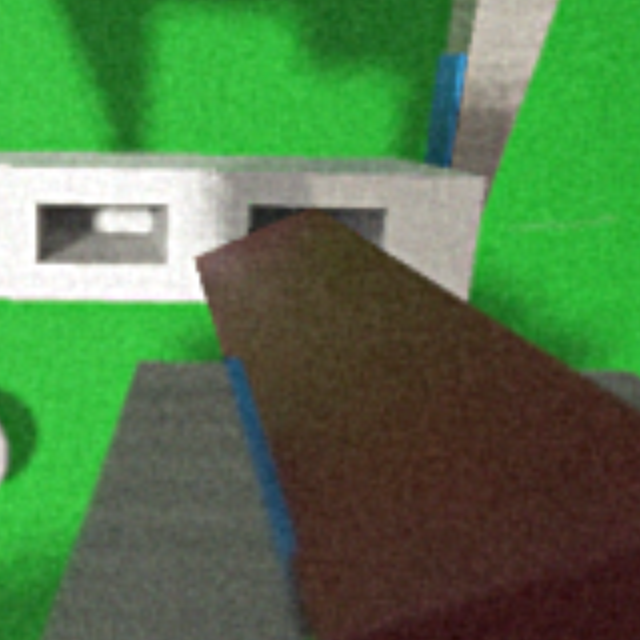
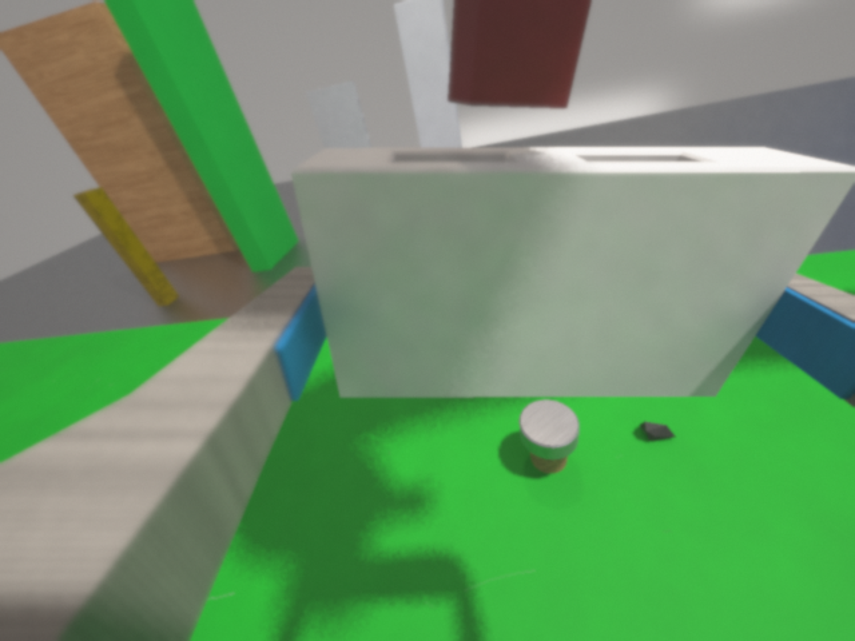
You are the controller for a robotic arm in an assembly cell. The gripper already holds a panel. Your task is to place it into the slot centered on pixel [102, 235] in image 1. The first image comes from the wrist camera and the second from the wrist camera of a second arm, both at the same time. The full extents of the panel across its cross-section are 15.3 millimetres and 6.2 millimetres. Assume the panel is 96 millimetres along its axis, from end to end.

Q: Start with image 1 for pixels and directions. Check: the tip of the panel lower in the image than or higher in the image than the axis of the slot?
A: lower

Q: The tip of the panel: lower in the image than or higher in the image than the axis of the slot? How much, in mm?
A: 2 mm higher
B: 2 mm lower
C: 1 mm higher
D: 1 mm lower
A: B

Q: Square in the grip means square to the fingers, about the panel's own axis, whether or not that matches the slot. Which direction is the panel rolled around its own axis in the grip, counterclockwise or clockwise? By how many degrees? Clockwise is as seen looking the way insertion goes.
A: counterclockwise, 24 degrees

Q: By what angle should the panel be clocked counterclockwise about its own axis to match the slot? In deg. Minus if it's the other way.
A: -24

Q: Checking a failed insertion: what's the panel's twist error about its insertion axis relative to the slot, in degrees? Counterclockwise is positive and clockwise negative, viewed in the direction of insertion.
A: 24°

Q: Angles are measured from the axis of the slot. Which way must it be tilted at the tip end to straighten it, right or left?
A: left

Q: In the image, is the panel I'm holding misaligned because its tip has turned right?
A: Yes

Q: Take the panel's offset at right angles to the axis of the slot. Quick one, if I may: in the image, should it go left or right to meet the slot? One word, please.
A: left

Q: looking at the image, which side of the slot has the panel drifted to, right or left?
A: right
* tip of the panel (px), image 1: (261, 256)
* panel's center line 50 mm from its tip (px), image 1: (330, 349)
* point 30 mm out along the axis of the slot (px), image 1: (108, 272)
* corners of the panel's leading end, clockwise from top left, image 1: (192, 257), (314, 206), (331, 255), (210, 304)
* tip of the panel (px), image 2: (507, 105)
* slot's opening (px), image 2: (638, 156)
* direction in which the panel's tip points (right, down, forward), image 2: [-0.05, 0.83, 0.56]
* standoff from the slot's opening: 6 mm
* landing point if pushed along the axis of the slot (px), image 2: (502, 154)
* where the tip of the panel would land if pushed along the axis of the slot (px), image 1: (253, 249)
